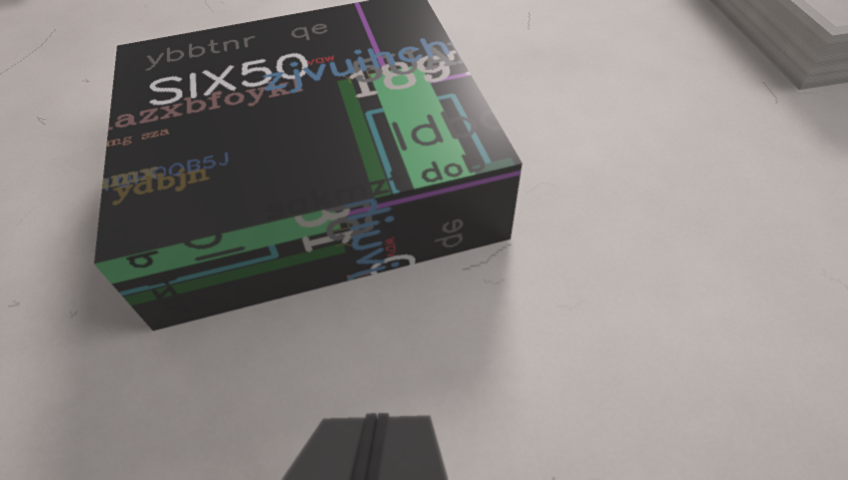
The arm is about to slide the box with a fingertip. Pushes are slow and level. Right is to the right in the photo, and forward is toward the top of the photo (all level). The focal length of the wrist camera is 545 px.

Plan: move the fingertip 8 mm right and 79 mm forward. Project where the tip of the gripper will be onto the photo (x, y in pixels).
(425, 136)

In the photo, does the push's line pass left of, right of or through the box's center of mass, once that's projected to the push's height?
Right of it

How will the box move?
It slides, and turns counterclockwise by about 20° (seen from above).

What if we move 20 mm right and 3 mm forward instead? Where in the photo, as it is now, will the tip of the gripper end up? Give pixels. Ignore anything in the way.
(494, 431)
